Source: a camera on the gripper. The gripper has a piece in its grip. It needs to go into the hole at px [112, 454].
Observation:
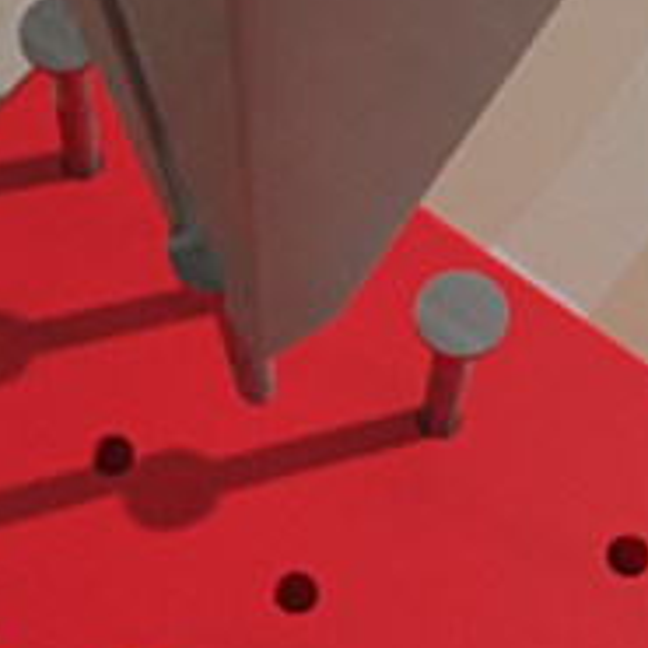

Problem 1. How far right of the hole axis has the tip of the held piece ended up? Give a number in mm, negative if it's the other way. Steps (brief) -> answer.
Bottom at (261, 404), hole at (112, 454)
Gap along the axis ≈ 6.9 mm
Pushed straight in, it lands at (260, 438)
Its miss has a component of 149.1 px right
Scale that way ≈ 13.38 px/mm
Offset = 149.1 / 13.38 = 11.1 mm
=> 11.1
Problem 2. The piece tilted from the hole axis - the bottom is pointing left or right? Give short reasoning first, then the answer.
Bottom at (261, 404)
10 mm back along its center line: (247, 356)
If it were straight, that would be at (261, 349)
The difference has a component of 14.3 px left
At about 14.76 px/mm, that's 14.3 / 14.76 = 1.0 mm
Its tail end leans asin(1.0 / 10) = 6° that way, so its bottom points right
=> Right
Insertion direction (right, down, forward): [0.00, 0.33, 0.94]
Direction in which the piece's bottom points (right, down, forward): [0.09, 0.28, 0.95]
